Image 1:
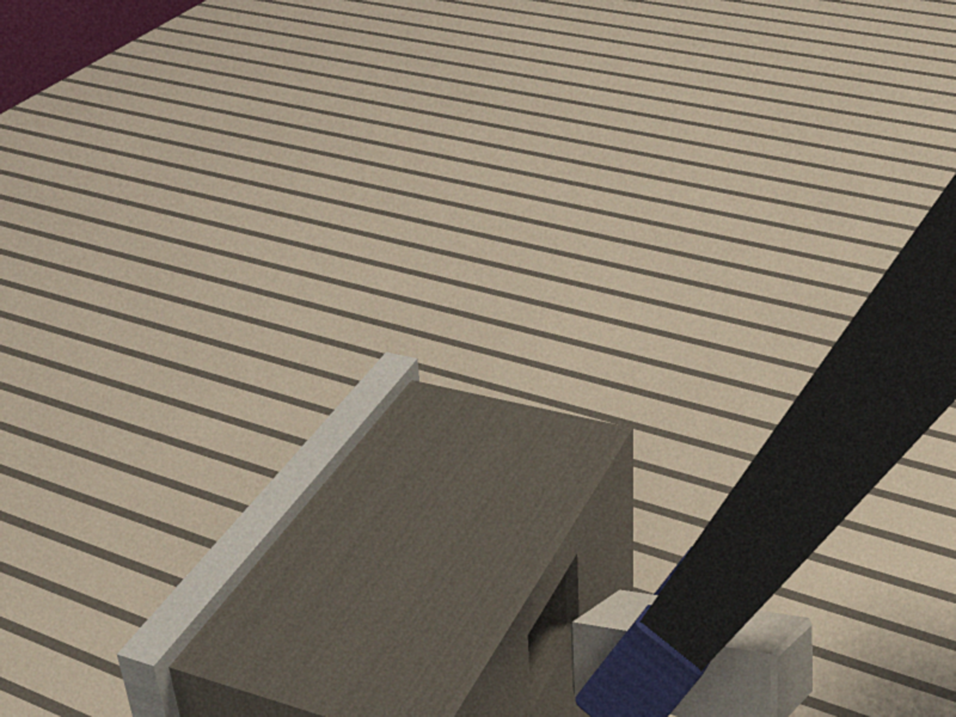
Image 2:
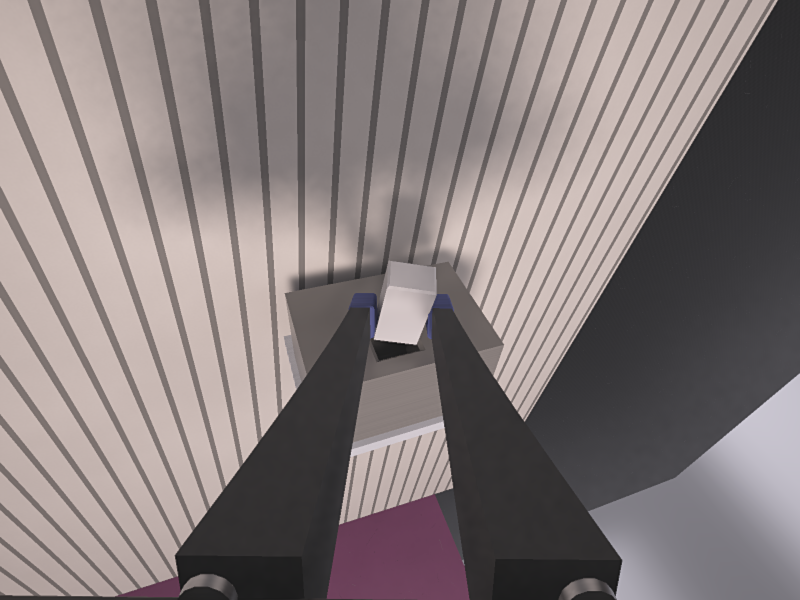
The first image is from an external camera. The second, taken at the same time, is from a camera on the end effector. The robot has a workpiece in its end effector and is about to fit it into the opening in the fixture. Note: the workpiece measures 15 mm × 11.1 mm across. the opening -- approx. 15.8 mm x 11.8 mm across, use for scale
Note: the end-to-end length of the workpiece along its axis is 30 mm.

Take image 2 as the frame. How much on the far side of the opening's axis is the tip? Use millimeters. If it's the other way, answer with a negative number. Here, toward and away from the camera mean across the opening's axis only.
0.0

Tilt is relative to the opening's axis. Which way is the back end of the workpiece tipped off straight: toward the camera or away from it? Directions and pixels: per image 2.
The back end is tipped toward the camera.

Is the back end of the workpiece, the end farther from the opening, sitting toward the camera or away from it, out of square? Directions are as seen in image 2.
Toward the camera

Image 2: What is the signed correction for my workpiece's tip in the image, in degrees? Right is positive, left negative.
7°

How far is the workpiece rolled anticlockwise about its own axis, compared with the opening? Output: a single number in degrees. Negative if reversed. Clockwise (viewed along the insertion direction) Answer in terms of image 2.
-21

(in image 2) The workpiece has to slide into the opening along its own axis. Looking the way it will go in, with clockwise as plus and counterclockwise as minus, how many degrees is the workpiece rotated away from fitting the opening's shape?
+21°

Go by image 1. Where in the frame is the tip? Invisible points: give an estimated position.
(593, 641)

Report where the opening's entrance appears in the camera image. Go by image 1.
(554, 630)

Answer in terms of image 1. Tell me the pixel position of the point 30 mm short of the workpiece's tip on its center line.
(792, 674)

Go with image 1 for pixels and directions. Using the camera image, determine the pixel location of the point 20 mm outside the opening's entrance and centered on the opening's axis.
(685, 666)

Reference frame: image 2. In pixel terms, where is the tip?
(395, 329)

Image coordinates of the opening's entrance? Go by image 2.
(394, 340)

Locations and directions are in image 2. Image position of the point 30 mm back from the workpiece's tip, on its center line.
(412, 277)

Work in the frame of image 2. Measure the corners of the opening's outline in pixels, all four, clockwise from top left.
(368, 334), (408, 324), (420, 347), (379, 358)

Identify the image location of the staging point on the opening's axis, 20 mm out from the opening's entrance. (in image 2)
(397, 302)

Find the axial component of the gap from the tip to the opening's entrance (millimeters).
6.1 mm

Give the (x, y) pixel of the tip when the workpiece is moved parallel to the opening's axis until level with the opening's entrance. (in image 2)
(394, 340)

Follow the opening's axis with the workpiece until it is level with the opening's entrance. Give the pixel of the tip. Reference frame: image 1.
(554, 630)
